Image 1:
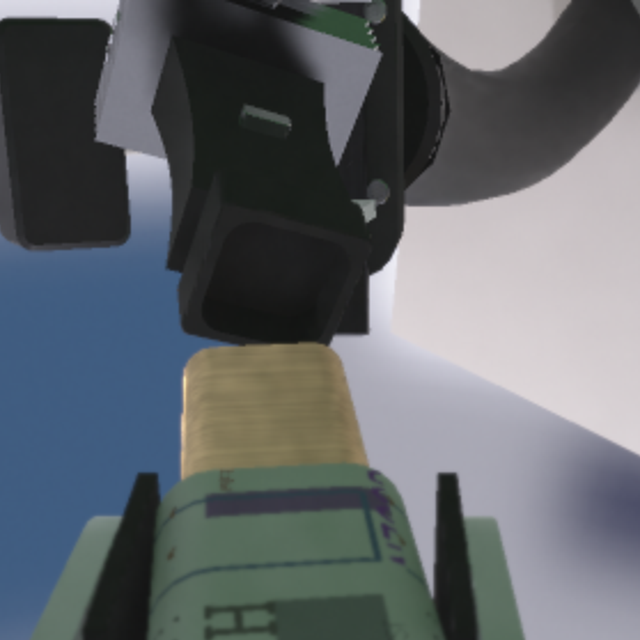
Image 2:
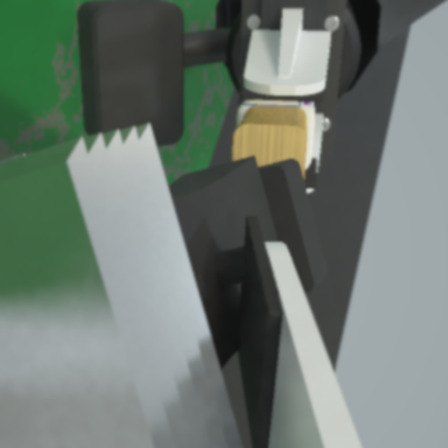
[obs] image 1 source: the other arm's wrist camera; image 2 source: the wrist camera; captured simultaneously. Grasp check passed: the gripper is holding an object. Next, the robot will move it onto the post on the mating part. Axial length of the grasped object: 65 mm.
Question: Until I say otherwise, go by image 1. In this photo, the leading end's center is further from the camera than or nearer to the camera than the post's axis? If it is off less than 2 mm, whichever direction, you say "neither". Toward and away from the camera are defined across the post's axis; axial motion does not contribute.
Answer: neither
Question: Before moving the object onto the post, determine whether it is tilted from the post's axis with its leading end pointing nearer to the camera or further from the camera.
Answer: Further
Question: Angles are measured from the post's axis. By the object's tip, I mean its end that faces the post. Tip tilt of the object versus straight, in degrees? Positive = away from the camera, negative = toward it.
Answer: +16.0°
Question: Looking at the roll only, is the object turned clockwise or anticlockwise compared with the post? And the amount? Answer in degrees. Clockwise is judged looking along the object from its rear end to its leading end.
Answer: Anticlockwise, 19.7 degrees
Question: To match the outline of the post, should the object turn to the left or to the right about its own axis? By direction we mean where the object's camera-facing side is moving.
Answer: Left
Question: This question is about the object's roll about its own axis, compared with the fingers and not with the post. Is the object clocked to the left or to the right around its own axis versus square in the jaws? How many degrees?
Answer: Right, 18.4 degrees
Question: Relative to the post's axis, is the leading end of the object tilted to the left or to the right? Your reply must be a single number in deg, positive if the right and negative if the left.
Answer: 1.7
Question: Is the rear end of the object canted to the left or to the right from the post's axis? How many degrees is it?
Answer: Left, 1.7 degrees
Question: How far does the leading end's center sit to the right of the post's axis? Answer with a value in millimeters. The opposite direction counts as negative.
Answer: 3.0
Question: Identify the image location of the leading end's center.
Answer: (275, 288)
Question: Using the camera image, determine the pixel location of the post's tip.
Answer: (266, 419)
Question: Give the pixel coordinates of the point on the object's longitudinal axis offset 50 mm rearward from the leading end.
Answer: (239, 102)
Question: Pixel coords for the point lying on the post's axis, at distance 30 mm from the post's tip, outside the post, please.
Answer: (255, 315)
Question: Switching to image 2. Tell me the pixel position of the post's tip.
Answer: (268, 161)
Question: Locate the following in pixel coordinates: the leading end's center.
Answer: (256, 229)
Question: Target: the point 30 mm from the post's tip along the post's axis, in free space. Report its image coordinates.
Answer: (260, 196)
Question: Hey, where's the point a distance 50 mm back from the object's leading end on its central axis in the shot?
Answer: (102, 330)
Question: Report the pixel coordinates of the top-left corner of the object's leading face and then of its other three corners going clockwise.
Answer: (187, 185), (298, 155), (330, 276), (219, 296)
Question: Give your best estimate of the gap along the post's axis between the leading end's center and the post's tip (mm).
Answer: 40.0 mm
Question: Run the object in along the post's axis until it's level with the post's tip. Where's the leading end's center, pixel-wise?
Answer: (268, 174)
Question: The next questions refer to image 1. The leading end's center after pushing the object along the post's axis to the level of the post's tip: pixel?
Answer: (296, 418)
